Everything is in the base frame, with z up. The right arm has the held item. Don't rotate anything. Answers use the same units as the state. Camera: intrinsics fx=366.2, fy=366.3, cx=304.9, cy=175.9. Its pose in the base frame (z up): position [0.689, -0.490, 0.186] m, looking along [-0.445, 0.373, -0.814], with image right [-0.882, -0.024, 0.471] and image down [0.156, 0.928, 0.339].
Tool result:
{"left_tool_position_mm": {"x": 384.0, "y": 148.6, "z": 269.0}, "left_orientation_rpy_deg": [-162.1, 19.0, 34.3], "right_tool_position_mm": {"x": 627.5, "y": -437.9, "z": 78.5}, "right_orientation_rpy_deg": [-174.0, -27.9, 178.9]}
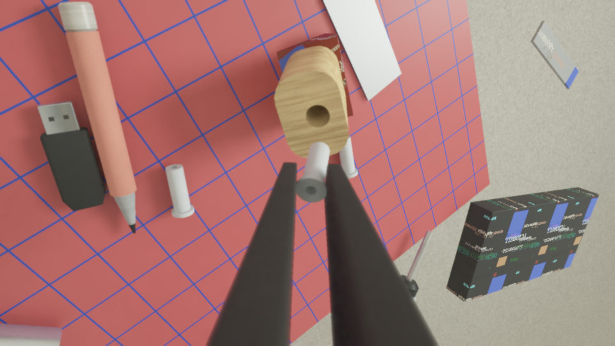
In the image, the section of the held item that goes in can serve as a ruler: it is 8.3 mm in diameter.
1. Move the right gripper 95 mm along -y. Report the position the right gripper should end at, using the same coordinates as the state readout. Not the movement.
{"x": 627.5, "y": -532.9, "z": 78.5}

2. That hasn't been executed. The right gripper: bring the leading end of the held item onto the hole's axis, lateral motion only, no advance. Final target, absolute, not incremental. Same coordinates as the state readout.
{"x": 629.5, "y": -445.0, "z": 78.7}
